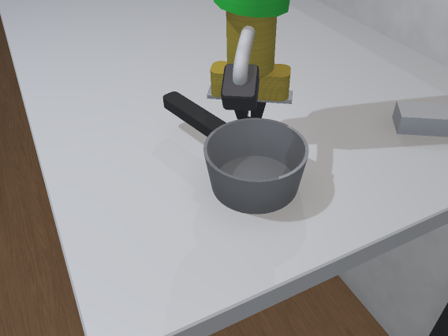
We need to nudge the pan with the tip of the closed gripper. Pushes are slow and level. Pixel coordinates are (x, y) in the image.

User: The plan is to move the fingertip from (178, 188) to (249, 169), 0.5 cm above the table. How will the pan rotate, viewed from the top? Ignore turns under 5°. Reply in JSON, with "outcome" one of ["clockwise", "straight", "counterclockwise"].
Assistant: {"outcome": "clockwise"}
